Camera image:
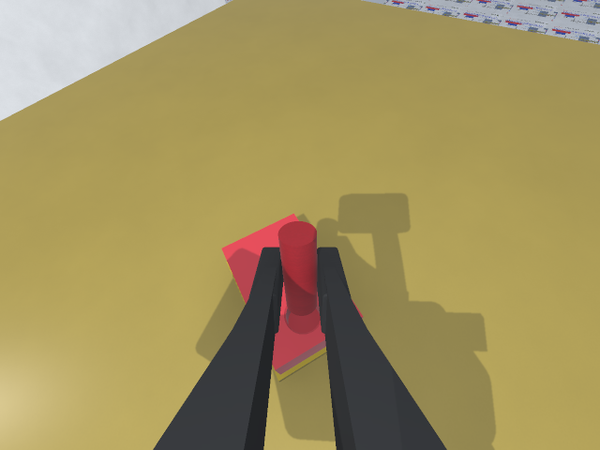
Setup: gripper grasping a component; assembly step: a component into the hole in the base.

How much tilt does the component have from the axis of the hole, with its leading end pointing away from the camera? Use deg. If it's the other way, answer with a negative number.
-17
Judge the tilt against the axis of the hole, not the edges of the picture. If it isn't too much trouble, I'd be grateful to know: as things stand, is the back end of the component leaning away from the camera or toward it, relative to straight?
Away
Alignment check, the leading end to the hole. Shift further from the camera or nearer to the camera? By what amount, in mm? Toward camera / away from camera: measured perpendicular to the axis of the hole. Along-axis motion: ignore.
Nearer, 2.4 mm
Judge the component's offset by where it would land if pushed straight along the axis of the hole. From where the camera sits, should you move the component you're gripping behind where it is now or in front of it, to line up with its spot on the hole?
In front
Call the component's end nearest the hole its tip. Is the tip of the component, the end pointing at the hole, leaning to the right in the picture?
No
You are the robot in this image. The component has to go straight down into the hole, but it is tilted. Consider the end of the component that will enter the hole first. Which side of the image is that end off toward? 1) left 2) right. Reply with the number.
1
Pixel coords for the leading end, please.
(301, 302)
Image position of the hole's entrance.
(303, 314)
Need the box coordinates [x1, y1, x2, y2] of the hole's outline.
[285, 297, 320, 332]
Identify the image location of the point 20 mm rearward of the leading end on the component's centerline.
(300, 272)
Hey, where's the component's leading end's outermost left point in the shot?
(286, 304)
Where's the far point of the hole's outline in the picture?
(299, 297)
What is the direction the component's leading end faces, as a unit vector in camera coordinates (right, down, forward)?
[0.04, 0.78, 0.62]
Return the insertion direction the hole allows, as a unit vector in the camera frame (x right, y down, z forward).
[0.07, 0.55, 0.83]
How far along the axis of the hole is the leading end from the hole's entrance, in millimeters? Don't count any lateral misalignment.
9.9 mm
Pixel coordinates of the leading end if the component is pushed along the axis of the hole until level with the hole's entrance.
(303, 308)
